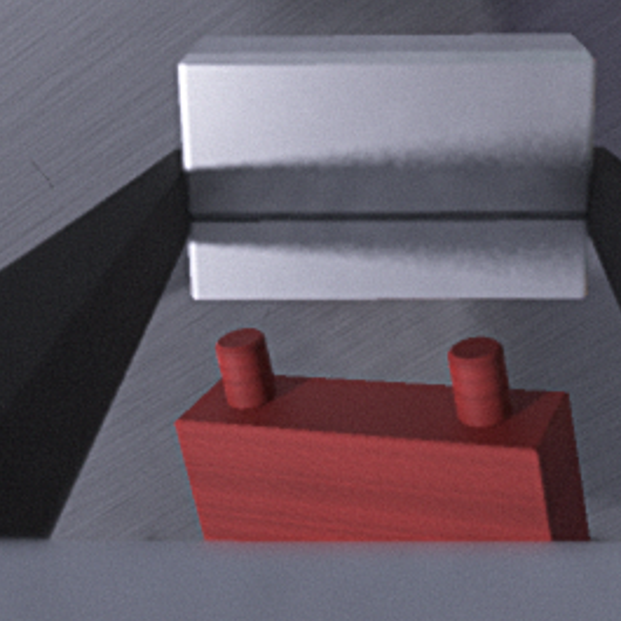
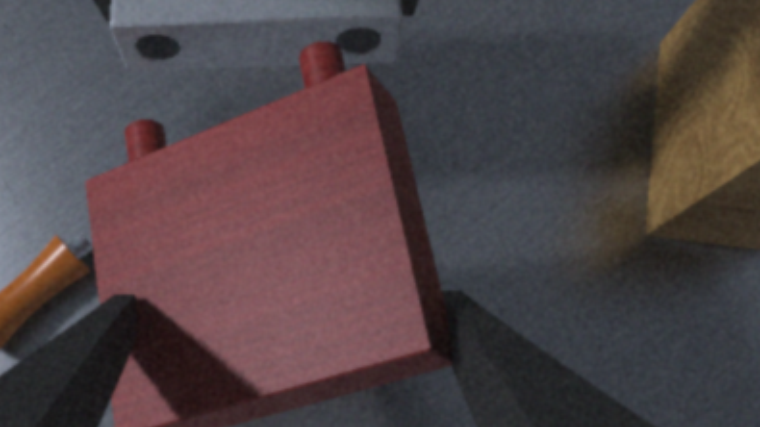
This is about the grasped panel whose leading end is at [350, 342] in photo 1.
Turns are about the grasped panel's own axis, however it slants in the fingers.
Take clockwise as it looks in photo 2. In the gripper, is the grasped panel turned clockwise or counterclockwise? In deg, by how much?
Counterclockwise, 26°
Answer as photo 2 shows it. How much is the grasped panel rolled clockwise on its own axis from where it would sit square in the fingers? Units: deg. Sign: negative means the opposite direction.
-26
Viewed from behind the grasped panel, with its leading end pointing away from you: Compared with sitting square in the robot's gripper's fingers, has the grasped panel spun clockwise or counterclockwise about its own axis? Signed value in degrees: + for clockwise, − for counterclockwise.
-26
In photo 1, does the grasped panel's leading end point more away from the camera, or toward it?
Toward
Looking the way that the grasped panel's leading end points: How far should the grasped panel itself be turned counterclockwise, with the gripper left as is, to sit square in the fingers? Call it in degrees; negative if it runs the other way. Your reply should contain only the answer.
-26
